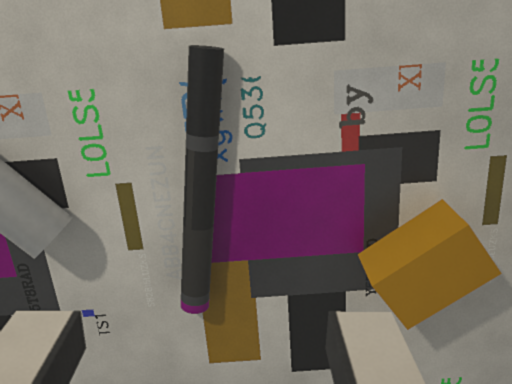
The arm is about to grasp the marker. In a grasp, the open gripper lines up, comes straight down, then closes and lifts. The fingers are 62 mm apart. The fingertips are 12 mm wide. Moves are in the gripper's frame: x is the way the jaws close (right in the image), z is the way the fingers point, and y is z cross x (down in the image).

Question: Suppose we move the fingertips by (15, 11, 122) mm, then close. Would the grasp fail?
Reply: Yes.

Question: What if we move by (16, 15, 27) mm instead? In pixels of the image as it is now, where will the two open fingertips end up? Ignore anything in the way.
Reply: (166, 313) and (358, 313)
